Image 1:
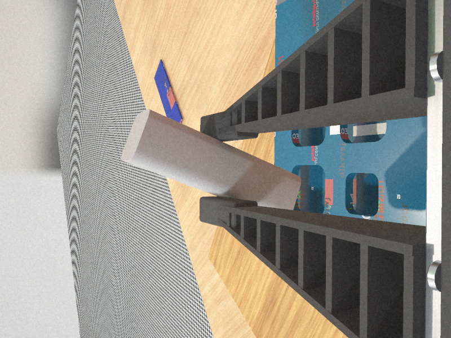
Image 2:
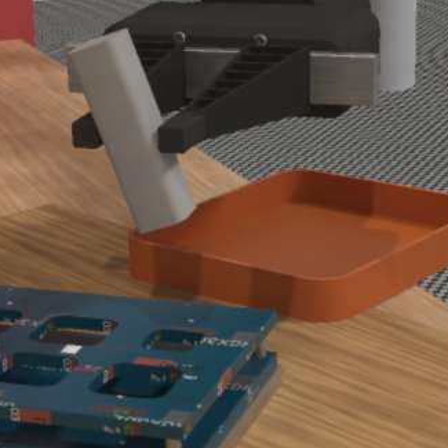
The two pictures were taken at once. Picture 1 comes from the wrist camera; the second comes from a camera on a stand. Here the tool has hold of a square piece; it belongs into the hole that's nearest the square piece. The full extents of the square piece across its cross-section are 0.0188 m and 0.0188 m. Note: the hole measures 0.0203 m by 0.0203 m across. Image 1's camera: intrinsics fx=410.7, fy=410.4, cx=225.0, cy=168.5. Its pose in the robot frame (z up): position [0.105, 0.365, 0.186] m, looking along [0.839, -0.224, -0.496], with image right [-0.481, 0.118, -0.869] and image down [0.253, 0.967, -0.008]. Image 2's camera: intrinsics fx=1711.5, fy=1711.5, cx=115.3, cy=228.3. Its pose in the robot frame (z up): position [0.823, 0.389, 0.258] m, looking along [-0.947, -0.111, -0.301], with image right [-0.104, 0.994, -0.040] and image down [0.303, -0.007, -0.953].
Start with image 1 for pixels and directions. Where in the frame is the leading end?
[283, 196]
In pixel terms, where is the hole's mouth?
[361, 194]
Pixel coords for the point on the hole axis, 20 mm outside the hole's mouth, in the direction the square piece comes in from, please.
[330, 195]
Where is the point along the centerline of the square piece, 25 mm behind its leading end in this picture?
[235, 176]
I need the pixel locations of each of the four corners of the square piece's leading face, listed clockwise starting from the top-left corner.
[276, 175], [303, 175], [290, 219], [264, 215]
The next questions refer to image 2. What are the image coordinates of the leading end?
[167, 220]
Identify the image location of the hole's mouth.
[172, 340]
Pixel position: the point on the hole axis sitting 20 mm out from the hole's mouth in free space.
[171, 288]
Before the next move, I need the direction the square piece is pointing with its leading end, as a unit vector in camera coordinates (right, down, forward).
[0.36, 0.91, 0.20]
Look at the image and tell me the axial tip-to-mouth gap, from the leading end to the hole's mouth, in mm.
46 mm
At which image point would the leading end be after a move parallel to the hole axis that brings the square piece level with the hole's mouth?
[171, 341]
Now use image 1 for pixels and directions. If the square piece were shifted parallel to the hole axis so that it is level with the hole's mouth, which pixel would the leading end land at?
[359, 193]
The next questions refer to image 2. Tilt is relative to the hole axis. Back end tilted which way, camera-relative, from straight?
Away from the camera.
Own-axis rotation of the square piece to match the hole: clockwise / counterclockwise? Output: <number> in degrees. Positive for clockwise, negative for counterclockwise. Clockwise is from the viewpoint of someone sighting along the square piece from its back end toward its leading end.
0
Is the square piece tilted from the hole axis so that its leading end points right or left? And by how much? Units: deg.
Right, 19 deg
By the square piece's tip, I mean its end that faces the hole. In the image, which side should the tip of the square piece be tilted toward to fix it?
Left
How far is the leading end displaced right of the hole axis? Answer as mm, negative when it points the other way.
0
